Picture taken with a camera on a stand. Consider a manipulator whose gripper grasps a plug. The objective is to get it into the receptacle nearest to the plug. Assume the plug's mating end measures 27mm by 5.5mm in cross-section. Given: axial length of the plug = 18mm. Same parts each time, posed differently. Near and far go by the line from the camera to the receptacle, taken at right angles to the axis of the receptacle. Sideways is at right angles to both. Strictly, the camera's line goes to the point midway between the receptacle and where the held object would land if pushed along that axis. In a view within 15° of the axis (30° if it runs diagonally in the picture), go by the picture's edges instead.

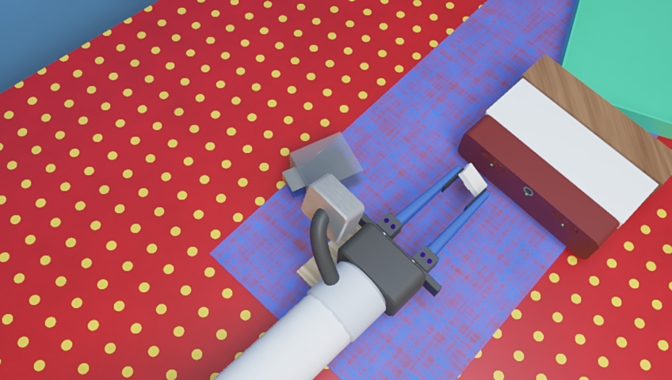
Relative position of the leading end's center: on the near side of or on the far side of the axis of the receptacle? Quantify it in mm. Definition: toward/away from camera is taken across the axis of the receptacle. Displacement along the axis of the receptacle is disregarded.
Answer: 9.3 mm to the far side
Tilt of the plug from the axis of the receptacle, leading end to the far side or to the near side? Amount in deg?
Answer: 18 degrees to the far side
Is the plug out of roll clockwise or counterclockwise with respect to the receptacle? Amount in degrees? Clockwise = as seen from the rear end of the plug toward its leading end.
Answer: 29 degrees clockwise
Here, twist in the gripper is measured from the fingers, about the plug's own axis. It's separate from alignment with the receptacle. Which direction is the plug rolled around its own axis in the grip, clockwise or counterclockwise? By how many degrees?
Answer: 26 degrees clockwise
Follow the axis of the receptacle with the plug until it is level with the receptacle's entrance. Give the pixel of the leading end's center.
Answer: [488, 164]
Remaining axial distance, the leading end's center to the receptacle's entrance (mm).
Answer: 16.6 mm

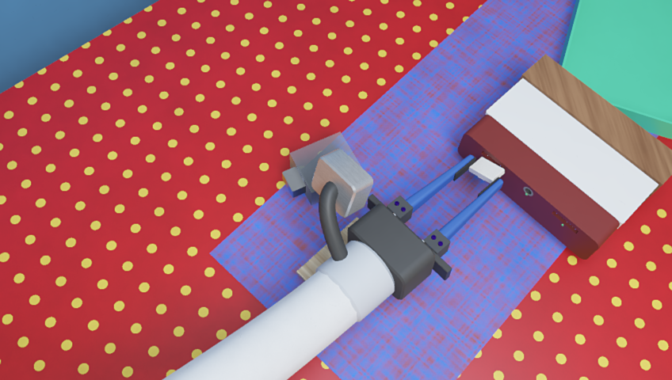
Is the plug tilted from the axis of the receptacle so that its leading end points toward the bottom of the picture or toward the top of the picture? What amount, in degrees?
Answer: 2 degrees down
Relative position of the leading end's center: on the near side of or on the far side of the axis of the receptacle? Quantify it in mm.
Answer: 1.7 mm to the far side
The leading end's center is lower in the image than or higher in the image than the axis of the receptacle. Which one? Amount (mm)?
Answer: 2.1 mm lower
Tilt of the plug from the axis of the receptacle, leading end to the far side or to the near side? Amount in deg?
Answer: 0 degrees
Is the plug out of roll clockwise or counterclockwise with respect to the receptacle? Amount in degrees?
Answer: 22 degrees counterclockwise
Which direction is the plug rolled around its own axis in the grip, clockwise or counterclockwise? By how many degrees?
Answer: 17 degrees counterclockwise
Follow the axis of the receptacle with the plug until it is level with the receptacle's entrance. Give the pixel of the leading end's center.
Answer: [494, 163]
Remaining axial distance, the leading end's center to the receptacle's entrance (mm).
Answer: 1.4 mm

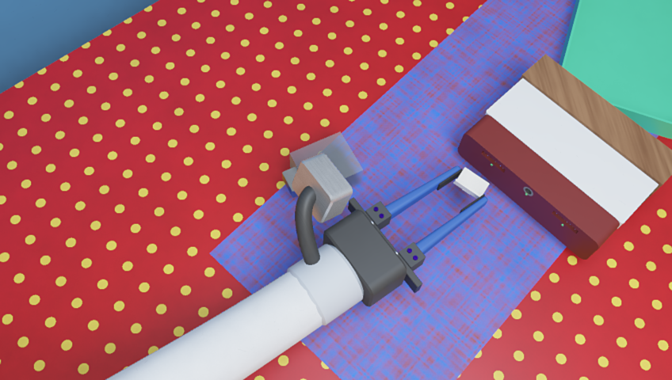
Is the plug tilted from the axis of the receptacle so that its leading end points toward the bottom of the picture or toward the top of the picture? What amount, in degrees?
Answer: 13 degrees up
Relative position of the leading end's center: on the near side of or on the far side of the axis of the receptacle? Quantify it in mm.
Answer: 2.2 mm to the far side
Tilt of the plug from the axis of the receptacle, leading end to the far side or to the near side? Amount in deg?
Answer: 3 degrees to the far side
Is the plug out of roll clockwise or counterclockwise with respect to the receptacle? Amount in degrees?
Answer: 8 degrees clockwise
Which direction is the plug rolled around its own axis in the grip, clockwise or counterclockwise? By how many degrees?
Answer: 8 degrees clockwise
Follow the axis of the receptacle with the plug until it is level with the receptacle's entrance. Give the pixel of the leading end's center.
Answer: [491, 161]
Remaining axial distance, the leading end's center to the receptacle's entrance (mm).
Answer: 22.4 mm

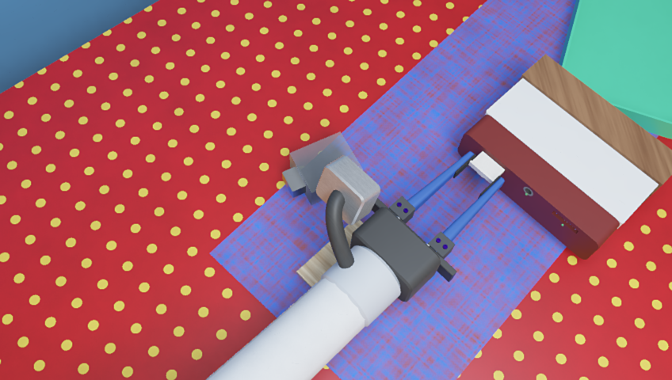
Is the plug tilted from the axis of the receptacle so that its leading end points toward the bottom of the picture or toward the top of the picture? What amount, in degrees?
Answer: 0 degrees
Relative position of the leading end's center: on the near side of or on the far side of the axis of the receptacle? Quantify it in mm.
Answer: 0.0 mm
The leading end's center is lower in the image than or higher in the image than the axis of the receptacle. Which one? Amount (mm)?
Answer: 0.0 mm
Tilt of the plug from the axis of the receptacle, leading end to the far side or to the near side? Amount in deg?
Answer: 0 degrees
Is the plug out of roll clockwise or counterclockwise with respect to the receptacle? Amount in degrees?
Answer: 0 degrees
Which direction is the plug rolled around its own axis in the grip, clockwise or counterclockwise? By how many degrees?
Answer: 0 degrees
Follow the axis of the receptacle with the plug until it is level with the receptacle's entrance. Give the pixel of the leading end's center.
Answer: [493, 161]
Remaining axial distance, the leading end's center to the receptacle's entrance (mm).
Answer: 0.2 mm

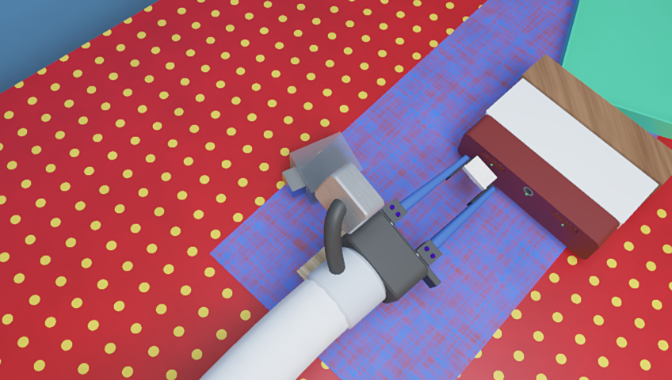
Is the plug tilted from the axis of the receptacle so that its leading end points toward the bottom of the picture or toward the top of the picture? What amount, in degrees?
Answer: 2 degrees down
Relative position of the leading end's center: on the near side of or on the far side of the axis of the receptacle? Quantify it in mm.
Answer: 2.4 mm to the near side
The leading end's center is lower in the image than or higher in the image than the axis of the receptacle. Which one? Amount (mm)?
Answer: 0.5 mm higher
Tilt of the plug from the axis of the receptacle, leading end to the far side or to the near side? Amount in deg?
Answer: 1 degree to the near side
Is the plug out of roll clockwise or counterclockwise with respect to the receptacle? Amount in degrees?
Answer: 10 degrees clockwise
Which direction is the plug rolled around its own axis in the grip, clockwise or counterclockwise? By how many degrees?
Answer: 4 degrees counterclockwise
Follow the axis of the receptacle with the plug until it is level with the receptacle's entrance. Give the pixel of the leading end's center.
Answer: [493, 160]
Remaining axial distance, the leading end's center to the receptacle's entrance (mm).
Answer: 11.0 mm

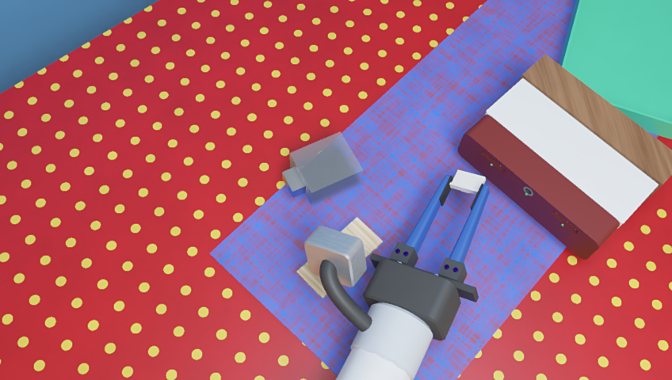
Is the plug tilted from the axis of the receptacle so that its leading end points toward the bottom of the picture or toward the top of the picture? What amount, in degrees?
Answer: 19 degrees up
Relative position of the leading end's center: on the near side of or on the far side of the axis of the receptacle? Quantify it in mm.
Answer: 4.5 mm to the far side
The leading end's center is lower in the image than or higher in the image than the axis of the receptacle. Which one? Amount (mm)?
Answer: 4.6 mm higher
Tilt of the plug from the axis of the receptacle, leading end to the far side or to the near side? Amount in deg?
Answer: 3 degrees to the far side
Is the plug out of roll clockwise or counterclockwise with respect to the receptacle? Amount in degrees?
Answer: 19 degrees counterclockwise
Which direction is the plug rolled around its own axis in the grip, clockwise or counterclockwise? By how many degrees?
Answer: 2 degrees clockwise
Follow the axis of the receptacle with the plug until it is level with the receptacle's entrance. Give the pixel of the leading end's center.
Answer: [487, 159]
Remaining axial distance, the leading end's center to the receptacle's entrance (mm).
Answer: 23.3 mm

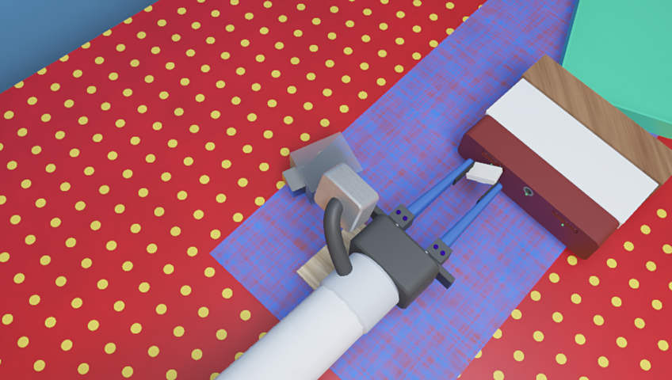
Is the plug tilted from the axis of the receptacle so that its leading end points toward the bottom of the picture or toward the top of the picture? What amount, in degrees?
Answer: 12 degrees up
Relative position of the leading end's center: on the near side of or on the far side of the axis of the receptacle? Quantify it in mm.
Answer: 2.7 mm to the far side
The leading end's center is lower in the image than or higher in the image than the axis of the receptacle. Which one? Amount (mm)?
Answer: 0.5 mm lower
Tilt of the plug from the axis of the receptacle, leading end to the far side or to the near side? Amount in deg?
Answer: 9 degrees to the far side
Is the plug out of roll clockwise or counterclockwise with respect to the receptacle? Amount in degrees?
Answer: 26 degrees counterclockwise
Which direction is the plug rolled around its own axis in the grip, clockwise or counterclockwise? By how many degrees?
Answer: 27 degrees counterclockwise
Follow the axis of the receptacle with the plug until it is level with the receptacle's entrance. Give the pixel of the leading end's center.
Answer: [492, 163]
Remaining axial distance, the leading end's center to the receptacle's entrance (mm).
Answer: 5.6 mm

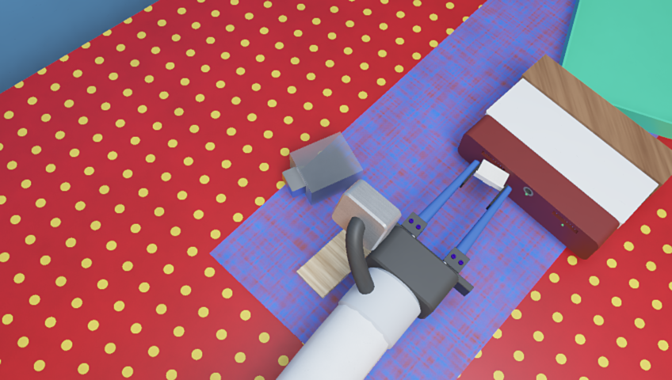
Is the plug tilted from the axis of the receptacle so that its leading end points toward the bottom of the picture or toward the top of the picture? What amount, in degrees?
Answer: 14 degrees up
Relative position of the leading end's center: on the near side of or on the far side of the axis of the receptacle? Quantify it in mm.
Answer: 1.6 mm to the near side
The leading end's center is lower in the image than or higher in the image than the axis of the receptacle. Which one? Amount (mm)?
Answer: 5.9 mm lower
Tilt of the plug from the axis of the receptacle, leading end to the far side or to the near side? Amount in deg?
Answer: 8 degrees to the far side
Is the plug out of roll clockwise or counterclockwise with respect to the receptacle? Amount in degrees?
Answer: 6 degrees clockwise
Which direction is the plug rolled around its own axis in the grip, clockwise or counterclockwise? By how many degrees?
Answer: 0 degrees
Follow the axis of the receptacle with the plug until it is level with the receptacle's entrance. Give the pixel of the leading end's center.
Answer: [498, 165]
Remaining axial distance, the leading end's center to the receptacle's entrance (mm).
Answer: 4.0 mm
